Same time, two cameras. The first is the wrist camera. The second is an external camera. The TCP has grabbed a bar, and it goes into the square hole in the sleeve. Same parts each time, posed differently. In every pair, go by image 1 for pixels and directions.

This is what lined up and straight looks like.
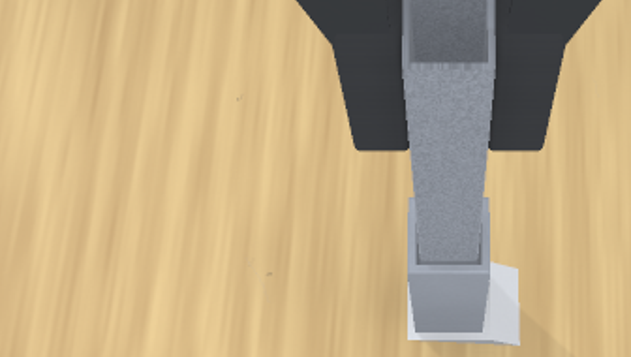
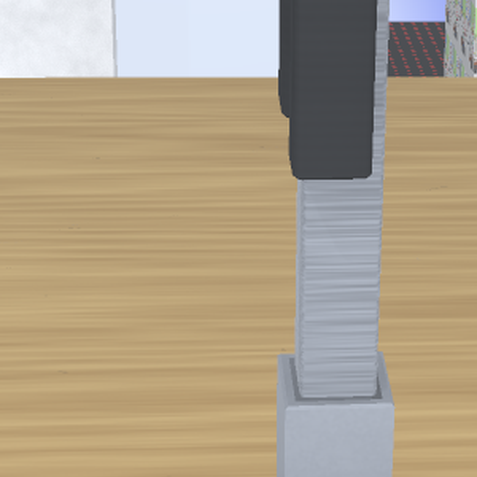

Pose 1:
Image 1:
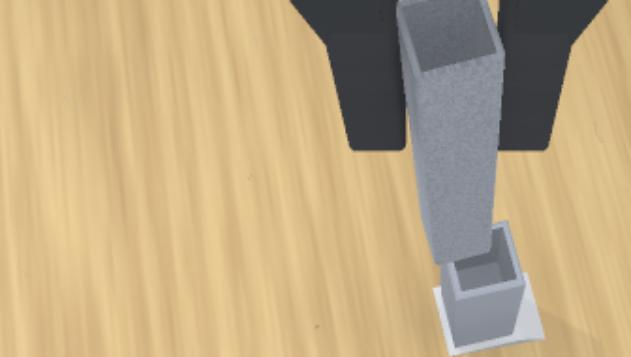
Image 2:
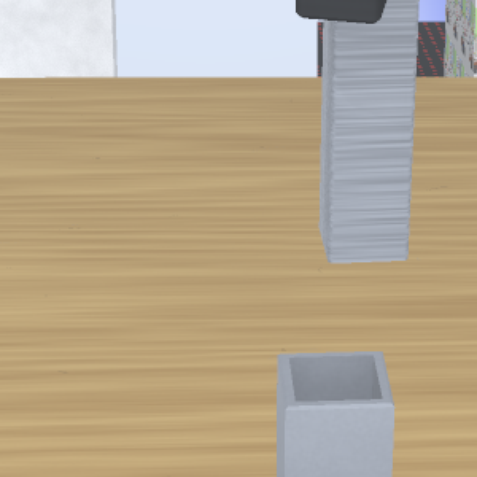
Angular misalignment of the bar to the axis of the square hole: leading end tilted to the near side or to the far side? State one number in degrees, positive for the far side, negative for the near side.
0
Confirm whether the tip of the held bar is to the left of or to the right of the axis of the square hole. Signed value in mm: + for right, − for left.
-5.3
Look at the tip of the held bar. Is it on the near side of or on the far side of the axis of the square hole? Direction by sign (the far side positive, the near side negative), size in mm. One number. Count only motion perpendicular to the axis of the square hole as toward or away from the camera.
-4.2
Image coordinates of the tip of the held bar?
[455, 232]
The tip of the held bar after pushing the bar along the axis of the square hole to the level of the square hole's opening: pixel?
[454, 277]
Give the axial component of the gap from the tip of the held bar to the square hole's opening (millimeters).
23.3

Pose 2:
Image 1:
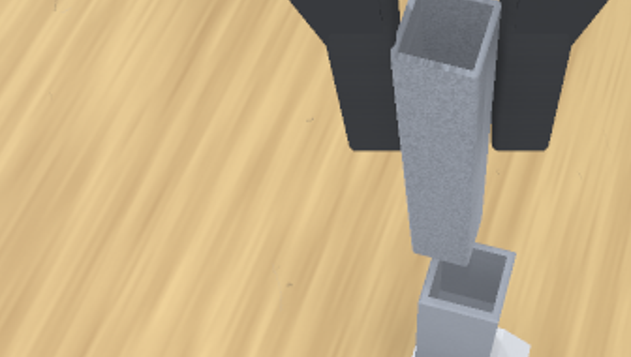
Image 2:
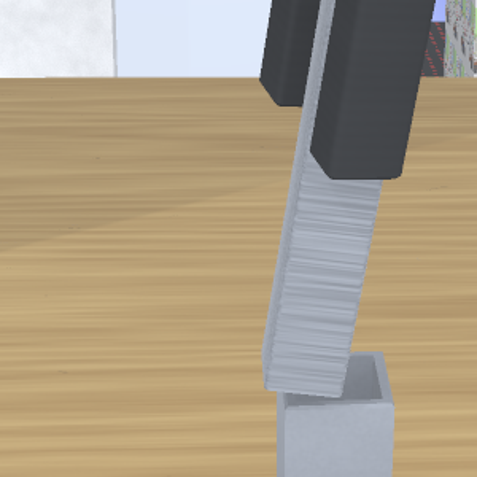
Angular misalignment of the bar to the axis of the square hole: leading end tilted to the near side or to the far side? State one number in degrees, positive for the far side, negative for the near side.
8
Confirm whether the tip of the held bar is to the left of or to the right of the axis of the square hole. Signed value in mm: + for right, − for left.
-4.6
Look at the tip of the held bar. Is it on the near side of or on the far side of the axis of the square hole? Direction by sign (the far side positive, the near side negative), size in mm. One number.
5.6
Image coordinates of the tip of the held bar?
[447, 233]
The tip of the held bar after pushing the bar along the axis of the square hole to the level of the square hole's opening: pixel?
[446, 244]
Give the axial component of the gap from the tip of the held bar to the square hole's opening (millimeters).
4.0
